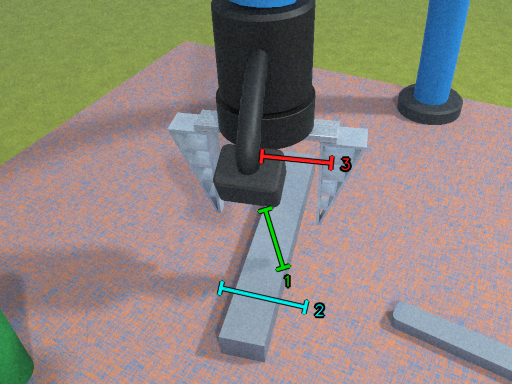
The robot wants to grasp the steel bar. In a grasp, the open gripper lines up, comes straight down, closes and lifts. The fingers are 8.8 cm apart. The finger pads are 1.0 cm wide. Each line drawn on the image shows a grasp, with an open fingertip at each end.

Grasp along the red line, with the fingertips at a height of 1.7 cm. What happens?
It swings in the fingers, since they grip too far from its center of mass.
